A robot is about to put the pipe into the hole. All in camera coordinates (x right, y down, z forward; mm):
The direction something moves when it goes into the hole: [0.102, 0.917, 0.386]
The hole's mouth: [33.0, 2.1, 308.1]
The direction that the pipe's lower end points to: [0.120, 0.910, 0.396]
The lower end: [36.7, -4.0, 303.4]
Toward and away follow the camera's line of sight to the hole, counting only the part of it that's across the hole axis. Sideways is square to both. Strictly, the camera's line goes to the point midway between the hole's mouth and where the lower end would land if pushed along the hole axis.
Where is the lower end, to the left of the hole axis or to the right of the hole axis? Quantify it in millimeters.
right, 4.6 mm

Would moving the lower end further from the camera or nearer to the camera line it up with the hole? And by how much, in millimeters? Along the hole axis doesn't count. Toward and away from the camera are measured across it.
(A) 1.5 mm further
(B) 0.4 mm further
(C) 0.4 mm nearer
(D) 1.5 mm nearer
A

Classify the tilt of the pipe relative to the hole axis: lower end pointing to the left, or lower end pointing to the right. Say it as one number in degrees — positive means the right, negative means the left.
1

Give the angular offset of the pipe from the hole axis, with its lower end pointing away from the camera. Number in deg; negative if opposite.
1
